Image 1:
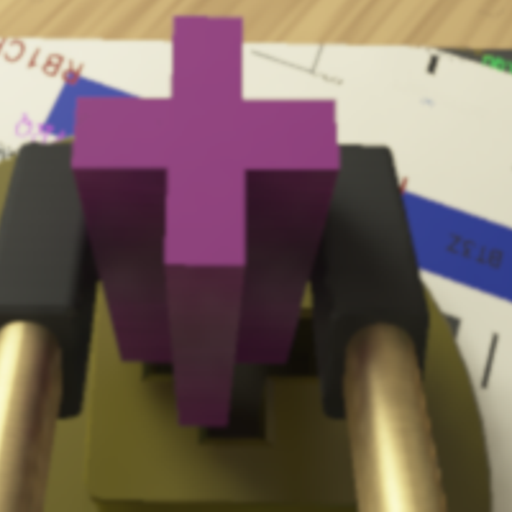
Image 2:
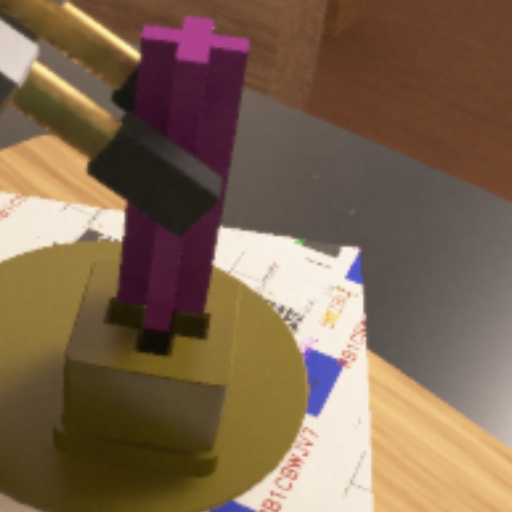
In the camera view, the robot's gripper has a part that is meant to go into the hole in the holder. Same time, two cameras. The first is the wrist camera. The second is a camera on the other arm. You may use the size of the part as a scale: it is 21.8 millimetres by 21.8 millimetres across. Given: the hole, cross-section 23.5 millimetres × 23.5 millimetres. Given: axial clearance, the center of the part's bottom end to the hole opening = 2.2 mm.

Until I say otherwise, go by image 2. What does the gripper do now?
Move the part 5 mm closer to the camera. Then guide it straight in.
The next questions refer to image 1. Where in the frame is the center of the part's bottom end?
(203, 338)
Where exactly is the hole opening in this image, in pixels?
(237, 343)
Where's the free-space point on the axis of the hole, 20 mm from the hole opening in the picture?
(242, 304)
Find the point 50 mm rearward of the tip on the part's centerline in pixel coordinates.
(205, 214)
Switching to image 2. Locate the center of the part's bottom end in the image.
(161, 299)
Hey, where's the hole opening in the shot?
(157, 318)
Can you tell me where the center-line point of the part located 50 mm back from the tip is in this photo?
(185, 125)
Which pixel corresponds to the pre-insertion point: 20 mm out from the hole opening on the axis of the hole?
(166, 255)
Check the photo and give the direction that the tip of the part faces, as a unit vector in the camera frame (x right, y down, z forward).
[-0.04, 0.83, 0.55]
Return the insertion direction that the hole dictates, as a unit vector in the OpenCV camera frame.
[-0.04, 0.83, 0.55]
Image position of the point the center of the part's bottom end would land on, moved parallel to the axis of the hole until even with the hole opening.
(160, 306)
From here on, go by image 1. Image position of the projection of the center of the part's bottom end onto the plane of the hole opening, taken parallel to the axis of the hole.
(203, 342)
